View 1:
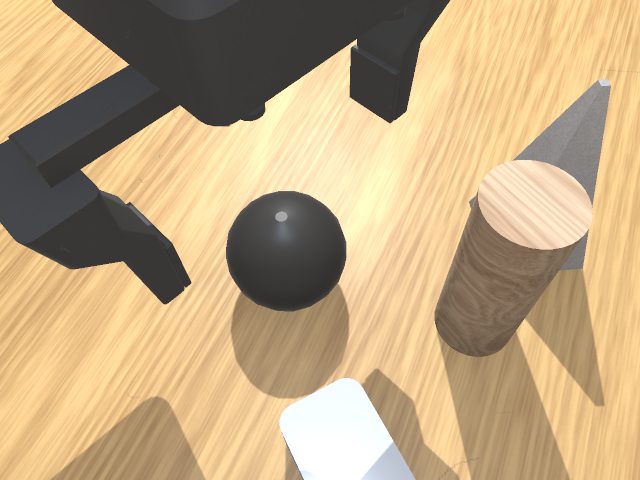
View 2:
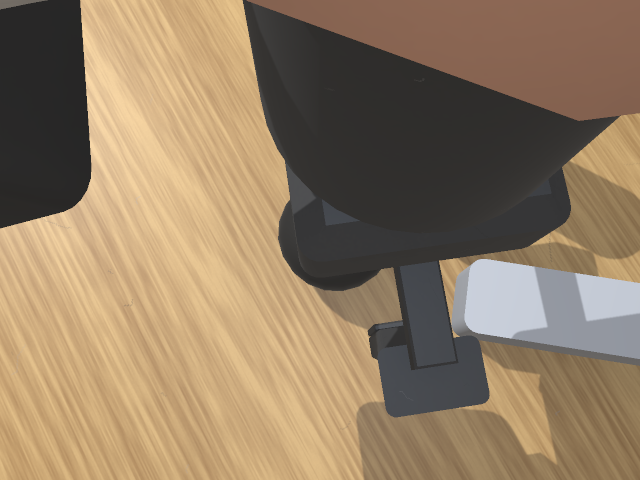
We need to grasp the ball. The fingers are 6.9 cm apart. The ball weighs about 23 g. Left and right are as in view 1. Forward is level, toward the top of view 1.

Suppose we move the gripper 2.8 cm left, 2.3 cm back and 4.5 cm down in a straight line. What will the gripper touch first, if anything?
The ball
